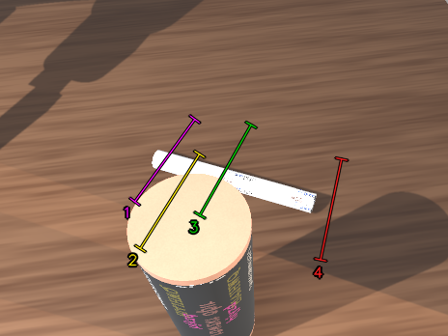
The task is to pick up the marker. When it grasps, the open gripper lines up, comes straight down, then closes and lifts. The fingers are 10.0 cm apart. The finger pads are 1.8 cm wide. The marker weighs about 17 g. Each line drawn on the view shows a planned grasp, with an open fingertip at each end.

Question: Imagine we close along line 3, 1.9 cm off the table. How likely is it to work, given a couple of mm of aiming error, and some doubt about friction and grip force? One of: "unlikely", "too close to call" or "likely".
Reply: unlikely
